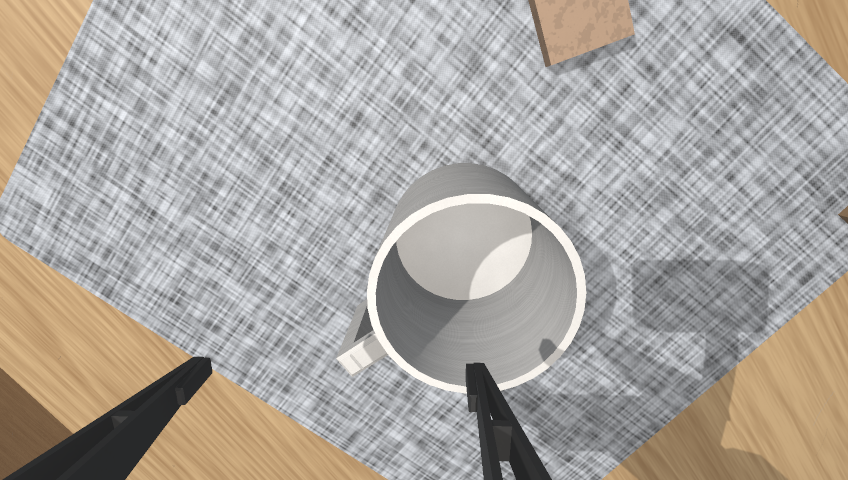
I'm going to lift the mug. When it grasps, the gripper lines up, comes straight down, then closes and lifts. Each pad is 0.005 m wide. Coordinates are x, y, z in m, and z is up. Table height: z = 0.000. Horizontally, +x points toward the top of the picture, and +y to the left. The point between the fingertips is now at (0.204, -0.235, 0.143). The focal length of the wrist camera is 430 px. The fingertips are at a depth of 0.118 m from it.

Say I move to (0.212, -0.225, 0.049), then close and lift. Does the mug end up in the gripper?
Yes.

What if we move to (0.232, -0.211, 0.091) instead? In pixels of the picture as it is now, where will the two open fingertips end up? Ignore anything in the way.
(210, 219) and (396, 221)

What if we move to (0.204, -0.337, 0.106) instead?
(551, 309) and (754, 313)

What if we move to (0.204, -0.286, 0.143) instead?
(395, 368) and (655, 373)

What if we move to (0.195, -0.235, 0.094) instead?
(278, 313) and (457, 317)
